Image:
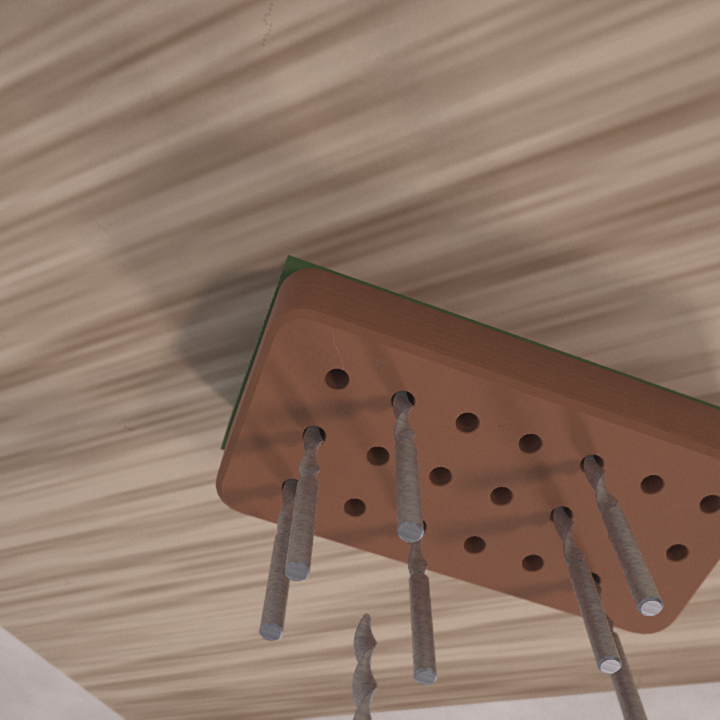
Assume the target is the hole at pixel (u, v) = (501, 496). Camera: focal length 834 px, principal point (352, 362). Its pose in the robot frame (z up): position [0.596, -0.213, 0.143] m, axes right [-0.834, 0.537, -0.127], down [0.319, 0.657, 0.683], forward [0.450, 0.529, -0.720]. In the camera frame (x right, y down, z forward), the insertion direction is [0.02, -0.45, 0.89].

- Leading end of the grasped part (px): (365, 622)
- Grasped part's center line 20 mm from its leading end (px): (364, 704)
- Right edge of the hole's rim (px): (512, 495)
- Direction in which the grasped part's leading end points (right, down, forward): [0.02, -0.34, 0.94]
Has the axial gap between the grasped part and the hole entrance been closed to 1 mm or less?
No
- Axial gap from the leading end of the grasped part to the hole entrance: 34.9 mm
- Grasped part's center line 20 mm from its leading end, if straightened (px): (364, 716)
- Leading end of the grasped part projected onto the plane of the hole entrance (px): (367, 503)
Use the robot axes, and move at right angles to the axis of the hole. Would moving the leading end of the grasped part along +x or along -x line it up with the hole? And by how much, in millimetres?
-x, 25.1 mm
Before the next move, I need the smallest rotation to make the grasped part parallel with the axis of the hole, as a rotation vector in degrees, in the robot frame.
[-6, 4, -1]
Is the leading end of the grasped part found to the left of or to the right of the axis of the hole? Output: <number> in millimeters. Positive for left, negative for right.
28.5
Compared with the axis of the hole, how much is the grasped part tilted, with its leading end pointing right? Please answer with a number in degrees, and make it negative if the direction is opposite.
-1
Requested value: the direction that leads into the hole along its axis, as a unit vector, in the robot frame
[0.24, 0.19, -0.95]
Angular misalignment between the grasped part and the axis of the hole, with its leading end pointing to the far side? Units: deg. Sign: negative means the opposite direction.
7
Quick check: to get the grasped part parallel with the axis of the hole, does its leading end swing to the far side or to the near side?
Near side
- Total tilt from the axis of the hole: 7°
